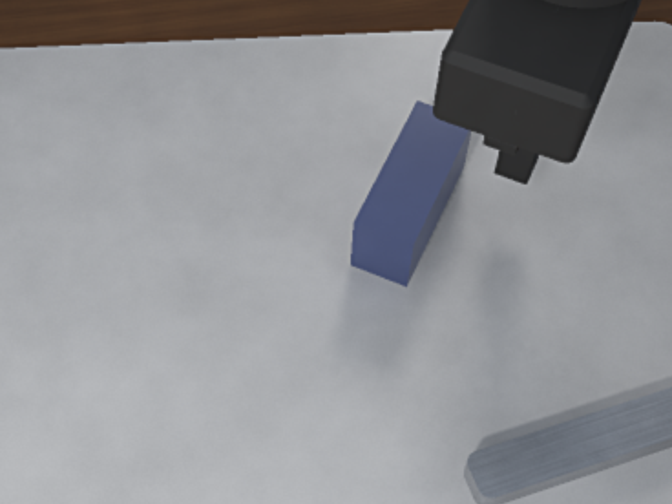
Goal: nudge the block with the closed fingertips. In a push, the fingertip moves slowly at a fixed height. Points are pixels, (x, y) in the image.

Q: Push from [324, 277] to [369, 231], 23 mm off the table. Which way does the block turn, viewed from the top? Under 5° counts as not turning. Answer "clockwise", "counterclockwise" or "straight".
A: straight
